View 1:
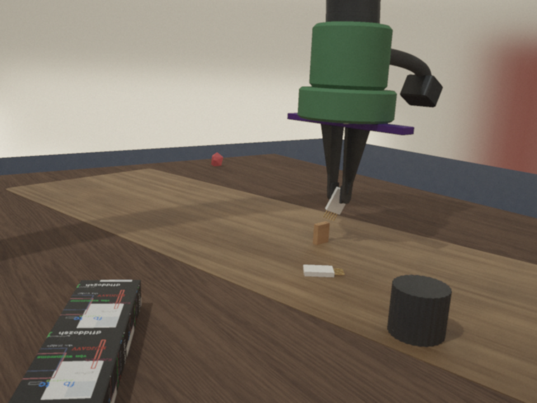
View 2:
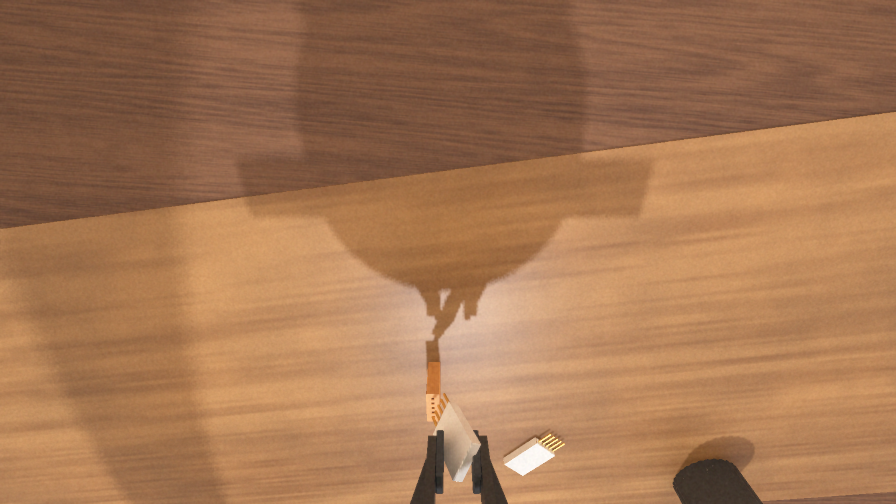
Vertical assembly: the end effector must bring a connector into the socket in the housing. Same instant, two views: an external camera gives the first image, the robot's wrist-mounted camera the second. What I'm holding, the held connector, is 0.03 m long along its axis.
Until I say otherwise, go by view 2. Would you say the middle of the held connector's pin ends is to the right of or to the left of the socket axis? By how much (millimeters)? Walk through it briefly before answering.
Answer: Tip at (438, 405), socket at (433, 408)
Gap along the axis ≈ 3.5 mm
Pushed straight in, it lands at (438, 398)
Its miss has a component of 5.1 px to the right
Scale that way ≈ 2.54 px/mm
Offset = 5.1 / 2.54 = 2.0 mm
=> 2.0 mm right

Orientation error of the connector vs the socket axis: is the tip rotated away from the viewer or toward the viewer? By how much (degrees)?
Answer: 14° away

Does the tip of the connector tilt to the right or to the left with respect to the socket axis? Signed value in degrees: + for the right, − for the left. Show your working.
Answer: Tip at (438, 405)
20 mm back along its center line: (456, 441)
If it were straight, that would be at (436, 453)
The difference has a component of 18.8 px to the right
At about 3.0 px/mm, that's 18.8 / 3.0 = 6.3 mm
Its rear end leans asin(6.3 / 20) = 18° that way, so its tip points to the left
=> -18

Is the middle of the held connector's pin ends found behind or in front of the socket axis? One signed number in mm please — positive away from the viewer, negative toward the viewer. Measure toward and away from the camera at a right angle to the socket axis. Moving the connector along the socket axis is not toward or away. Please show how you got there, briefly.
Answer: View 2: tip at (438, 405), socket at (433, 408)
View 1: tip at (328, 219), socket at (322, 223)
Let g be the gap along the axis, d the offset away from view 2's camera, and s the offset to the right in view 2
s ≈ 2.0 mm
In view 2 it looks -1.0 mm out along the axis: 0.76 g + 0.65 d - 0.01 s = -1.0
In view 1 it looks 4.1 mm out along the axis: 0.96 g - 0.21 d - 0.2 s = 4.1
Solving: g = 3.5 mm, d = -5.6 mm
=> -5.6

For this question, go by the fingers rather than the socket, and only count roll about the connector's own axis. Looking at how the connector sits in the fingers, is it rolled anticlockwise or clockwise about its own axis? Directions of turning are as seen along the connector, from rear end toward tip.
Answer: Clockwise

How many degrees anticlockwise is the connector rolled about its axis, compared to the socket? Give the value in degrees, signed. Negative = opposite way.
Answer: -29

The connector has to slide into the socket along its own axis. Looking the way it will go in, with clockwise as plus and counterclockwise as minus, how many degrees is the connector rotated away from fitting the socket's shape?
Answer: +29°
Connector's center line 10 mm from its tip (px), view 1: (333, 209)
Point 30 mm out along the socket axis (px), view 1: (324, 190)
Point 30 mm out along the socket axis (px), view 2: (429, 483)
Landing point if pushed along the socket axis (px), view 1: (328, 223)
